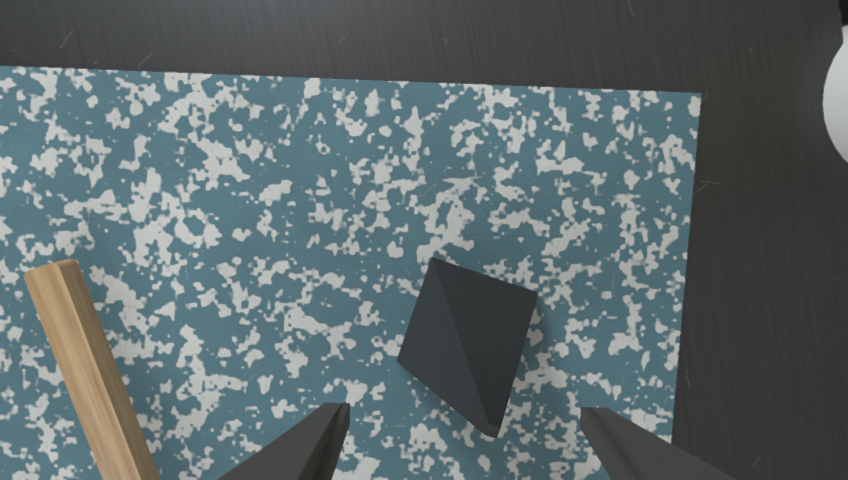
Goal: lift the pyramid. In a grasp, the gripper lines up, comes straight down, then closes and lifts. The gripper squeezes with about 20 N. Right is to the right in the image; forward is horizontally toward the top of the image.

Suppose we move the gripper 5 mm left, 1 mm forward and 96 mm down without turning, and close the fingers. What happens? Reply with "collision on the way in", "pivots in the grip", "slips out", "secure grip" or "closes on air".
slips out
